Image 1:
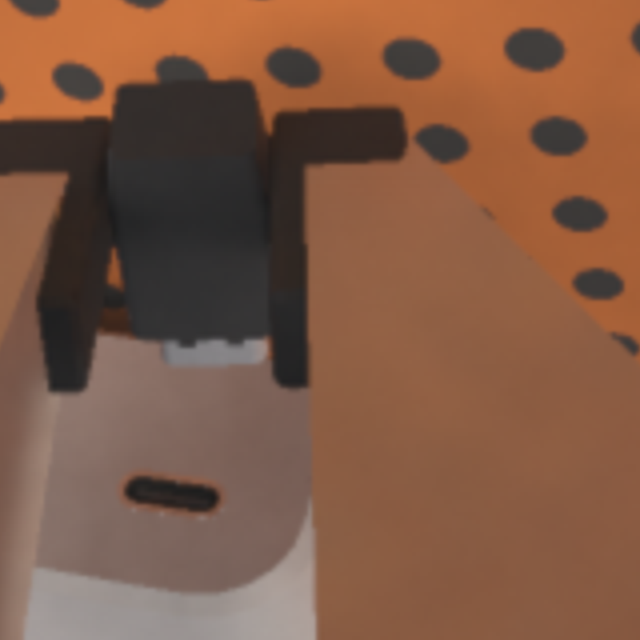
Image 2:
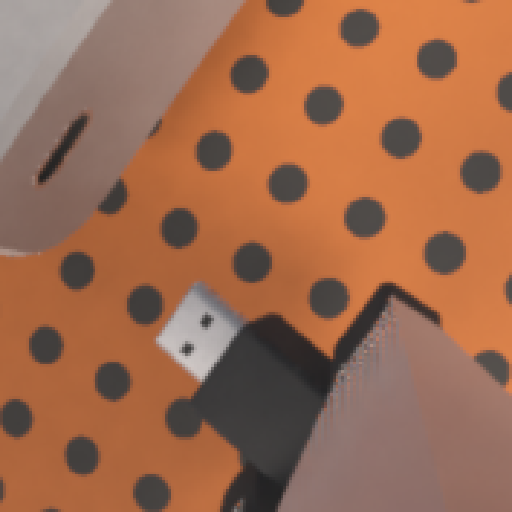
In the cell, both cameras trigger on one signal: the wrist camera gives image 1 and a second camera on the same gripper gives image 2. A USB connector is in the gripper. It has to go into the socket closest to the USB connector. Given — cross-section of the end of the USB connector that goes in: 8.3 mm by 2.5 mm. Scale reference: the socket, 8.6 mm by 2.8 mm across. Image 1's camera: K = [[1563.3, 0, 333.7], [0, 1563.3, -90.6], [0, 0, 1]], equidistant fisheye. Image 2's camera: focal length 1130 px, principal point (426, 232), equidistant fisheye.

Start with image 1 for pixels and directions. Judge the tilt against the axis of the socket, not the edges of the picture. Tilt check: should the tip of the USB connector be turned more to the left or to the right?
right
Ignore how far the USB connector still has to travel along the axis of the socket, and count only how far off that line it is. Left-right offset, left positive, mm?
-6.7 mm
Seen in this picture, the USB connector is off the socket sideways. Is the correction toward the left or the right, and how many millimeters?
Toward the left, 6.7 mm
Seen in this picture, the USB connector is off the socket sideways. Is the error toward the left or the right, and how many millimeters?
Toward the right, 6.7 mm
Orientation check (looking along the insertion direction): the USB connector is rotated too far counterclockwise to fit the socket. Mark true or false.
True
